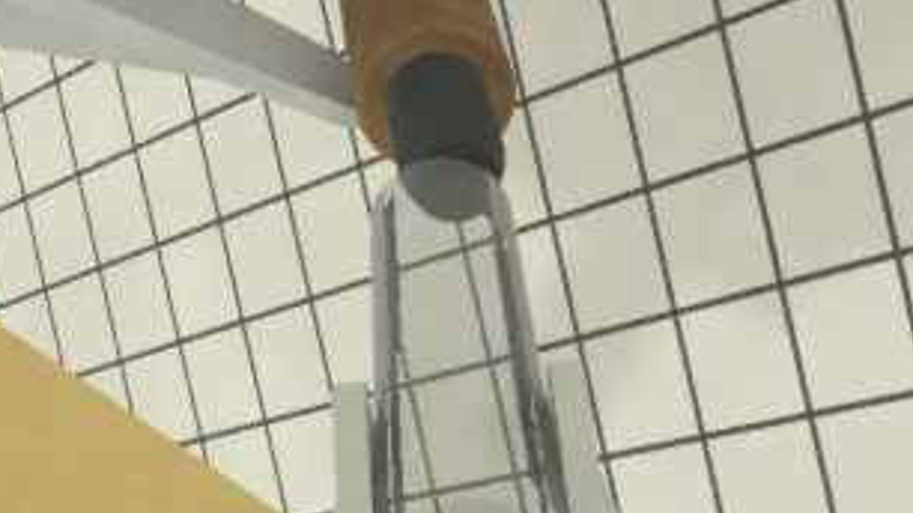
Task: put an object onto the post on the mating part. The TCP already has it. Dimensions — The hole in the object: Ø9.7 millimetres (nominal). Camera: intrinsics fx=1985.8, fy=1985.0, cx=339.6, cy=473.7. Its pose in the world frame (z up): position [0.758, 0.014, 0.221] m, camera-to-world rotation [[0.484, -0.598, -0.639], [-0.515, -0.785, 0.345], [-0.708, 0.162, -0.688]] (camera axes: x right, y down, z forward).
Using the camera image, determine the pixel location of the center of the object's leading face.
(441, 223)
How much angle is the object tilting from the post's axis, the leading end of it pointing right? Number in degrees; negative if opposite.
3
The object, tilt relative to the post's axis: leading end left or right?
Right
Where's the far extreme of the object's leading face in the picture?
(455, 286)
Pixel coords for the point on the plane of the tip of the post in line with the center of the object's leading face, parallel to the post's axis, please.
(440, 219)
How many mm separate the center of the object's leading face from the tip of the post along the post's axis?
0.7 mm
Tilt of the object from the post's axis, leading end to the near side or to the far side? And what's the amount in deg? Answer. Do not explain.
4° to the far side
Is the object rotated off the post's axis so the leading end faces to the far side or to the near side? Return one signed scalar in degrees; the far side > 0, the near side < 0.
4
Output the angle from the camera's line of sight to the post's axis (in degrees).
26
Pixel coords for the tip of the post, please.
(456, 183)
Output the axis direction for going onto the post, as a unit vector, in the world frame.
[-0.23, 0.75, -0.62]
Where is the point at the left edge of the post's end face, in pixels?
(413, 193)
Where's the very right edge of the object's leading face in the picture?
(511, 207)
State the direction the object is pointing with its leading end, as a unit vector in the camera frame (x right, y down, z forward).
[0.00, -0.50, 0.86]
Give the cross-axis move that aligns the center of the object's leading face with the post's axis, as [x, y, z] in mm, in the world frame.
[3.4, 0.9, -0.1]
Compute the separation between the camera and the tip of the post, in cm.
16.6 cm
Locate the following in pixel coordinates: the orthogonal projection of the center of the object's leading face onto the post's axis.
(457, 186)
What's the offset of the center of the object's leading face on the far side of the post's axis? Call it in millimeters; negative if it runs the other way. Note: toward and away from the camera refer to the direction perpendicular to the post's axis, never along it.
2.9
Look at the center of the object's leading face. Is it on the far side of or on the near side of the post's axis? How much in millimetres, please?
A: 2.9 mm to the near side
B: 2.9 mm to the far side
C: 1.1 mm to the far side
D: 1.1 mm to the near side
B
